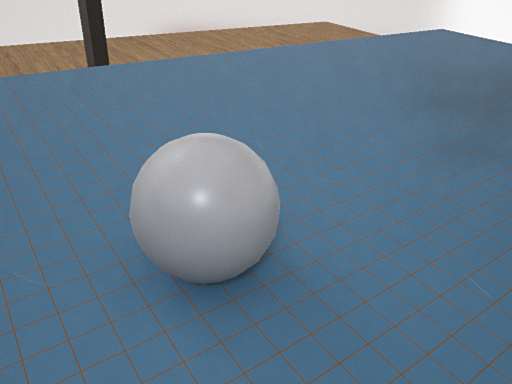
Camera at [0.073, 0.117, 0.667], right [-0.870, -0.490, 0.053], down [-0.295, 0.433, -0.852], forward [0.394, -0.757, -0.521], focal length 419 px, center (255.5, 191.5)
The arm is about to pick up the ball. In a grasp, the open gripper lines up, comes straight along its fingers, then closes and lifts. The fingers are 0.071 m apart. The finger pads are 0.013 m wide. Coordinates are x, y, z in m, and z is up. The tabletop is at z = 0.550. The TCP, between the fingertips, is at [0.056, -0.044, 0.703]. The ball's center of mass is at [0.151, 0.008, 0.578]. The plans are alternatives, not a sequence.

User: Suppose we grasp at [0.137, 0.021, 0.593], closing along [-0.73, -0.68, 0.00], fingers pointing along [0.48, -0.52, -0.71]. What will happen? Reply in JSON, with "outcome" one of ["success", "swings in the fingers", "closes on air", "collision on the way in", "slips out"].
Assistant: {"outcome": "slips out"}

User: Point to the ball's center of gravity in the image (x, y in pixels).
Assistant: [206, 207]

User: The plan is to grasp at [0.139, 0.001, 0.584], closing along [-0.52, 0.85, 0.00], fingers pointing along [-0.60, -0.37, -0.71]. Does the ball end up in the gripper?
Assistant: Yes.

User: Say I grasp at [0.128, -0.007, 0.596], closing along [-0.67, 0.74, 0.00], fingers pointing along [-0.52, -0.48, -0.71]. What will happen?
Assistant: It slips out as the fingers close.

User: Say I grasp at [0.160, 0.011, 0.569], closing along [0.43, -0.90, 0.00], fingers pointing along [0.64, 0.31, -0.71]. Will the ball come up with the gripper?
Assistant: Yes
